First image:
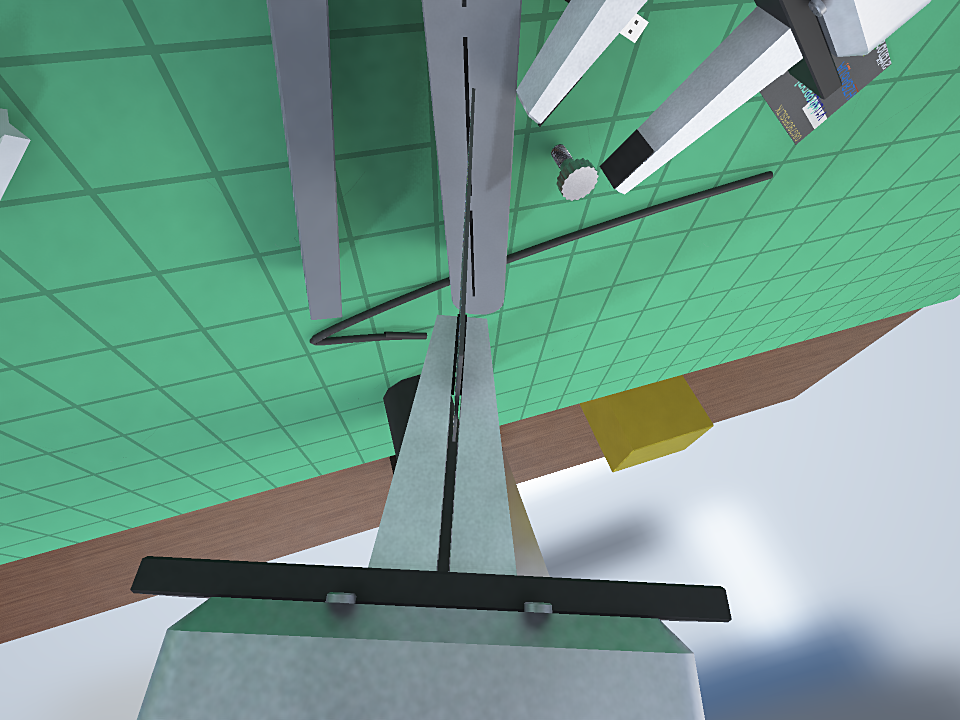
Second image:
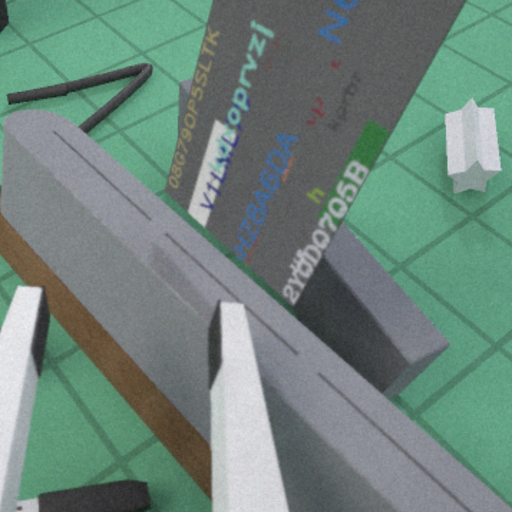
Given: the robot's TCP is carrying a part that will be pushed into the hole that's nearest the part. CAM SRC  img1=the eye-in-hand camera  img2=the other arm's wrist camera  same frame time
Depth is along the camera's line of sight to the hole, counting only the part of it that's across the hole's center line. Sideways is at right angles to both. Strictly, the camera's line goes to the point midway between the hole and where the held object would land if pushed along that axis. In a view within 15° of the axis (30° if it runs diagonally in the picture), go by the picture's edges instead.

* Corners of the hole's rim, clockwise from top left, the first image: (463, 40), (467, 40), (472, 193), (468, 193)
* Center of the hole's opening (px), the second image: (226, 289)
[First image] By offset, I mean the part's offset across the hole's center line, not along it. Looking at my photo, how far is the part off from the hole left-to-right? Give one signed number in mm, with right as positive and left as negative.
+1.3 mm
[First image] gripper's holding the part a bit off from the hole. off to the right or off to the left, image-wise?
to the right
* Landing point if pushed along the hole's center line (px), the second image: (209, 275)
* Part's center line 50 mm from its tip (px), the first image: (462, 289)
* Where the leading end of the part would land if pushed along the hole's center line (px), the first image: (470, 147)
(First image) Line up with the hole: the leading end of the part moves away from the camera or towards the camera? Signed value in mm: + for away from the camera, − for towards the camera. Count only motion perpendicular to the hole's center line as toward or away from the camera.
-6.7
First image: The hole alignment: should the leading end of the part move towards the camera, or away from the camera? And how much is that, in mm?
Towards, 6.7 mm
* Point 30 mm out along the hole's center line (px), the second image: (271, 200)
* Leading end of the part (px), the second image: (223, 243)
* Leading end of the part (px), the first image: (468, 168)
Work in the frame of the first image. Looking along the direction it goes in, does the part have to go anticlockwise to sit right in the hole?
Yes
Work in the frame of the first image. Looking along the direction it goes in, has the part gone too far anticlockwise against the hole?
No
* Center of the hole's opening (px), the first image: (468, 128)
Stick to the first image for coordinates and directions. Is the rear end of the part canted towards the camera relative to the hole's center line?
No
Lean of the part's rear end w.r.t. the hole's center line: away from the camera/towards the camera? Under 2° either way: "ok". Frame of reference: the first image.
Away
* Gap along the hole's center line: 11.6 mm
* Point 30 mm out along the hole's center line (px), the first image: (462, 187)
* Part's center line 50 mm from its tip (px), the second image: (299, 43)
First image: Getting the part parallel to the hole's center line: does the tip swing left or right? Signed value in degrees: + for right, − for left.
1
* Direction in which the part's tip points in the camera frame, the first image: [0.02, -0.88, 0.47]
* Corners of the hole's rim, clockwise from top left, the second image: (166, 236), (169, 235), (296, 350), (293, 352)
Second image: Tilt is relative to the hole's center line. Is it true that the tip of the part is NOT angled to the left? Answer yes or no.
yes
